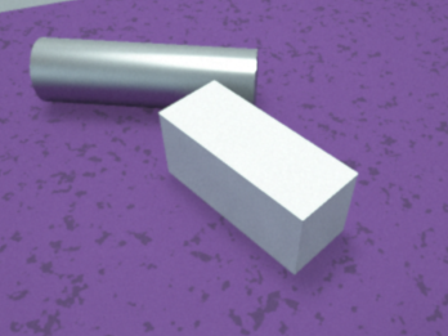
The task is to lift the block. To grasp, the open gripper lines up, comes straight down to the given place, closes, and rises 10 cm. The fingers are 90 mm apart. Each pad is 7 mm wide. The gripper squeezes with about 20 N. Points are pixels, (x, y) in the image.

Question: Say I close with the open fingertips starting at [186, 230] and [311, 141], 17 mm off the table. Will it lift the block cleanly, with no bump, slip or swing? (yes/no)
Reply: yes
